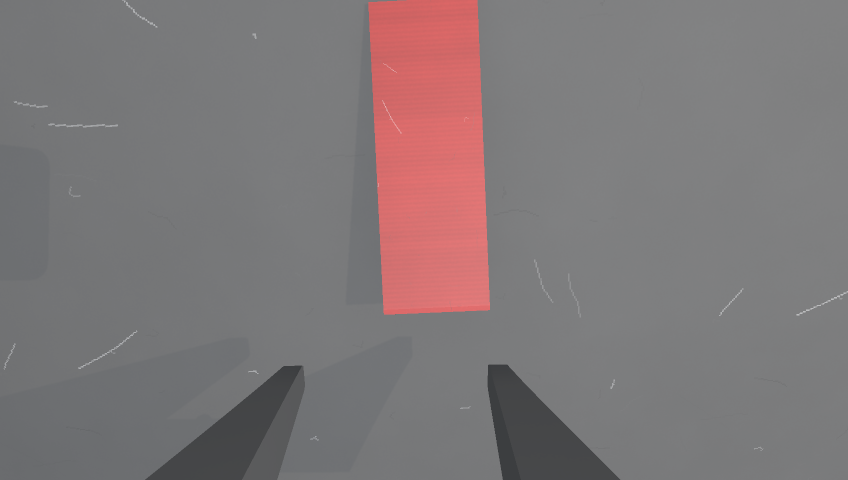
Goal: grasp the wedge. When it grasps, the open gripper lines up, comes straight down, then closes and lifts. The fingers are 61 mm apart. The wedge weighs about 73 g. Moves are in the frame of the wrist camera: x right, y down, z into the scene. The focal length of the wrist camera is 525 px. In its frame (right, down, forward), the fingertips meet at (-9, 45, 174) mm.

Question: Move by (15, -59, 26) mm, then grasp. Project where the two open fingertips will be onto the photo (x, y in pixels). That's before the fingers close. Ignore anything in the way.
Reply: (360, 204) and (519, 203)

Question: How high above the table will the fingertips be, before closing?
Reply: 17 mm

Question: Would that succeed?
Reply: Yes.
